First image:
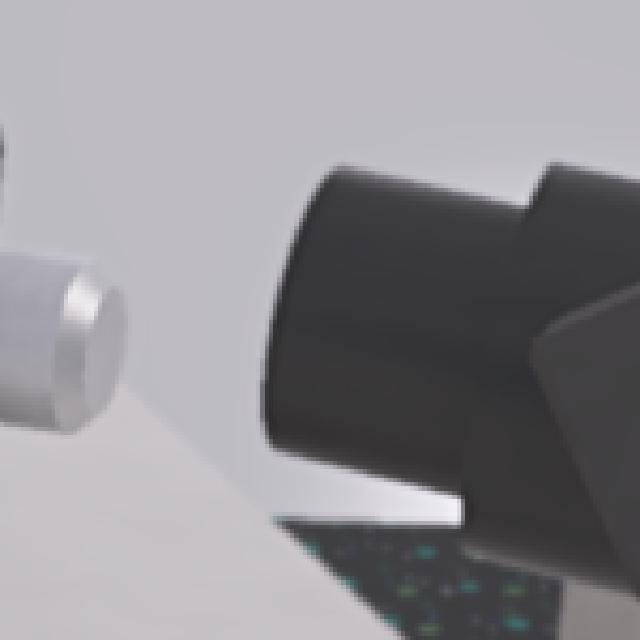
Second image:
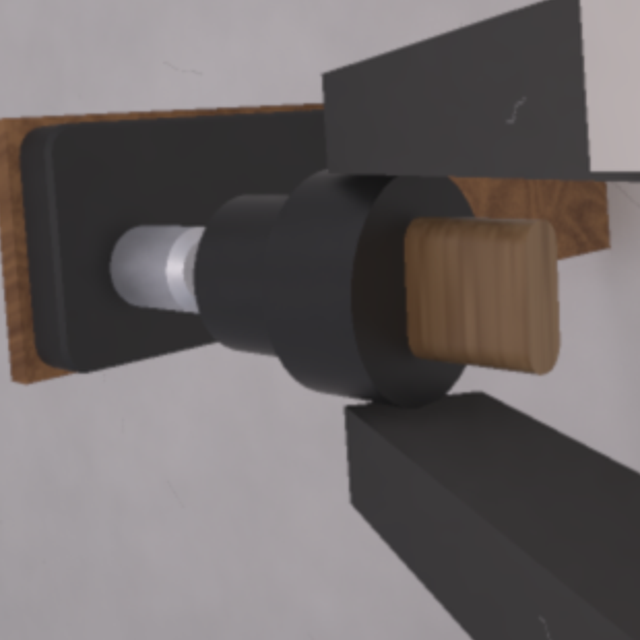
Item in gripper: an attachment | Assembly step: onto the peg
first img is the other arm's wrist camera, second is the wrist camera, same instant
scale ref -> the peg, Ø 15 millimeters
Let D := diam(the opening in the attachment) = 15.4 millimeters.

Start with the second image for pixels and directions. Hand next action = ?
Swing the attachment's rear end 6° closer to the camera, pivoting on its leading end. Shift the attachment 5.9 mm farther from the camera. Then guide it straight on.
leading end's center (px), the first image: (309, 307)
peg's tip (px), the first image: (106, 350)
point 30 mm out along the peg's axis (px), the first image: (455, 400)
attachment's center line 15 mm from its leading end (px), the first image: (483, 349)
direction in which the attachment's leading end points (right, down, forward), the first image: [-0.94, -0.20, 0.26]
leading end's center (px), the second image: (247, 272)
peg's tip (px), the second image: (207, 270)
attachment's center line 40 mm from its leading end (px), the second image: (473, 291)
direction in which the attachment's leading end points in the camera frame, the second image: [-0.71, 0.00, 0.71]
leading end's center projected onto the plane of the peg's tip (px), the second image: (181, 268)
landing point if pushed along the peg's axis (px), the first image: (116, 281)
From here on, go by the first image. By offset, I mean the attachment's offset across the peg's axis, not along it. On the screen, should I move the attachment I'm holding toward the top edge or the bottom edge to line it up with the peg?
bottom
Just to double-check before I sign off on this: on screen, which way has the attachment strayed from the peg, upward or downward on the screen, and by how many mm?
Upward, 5.9 mm
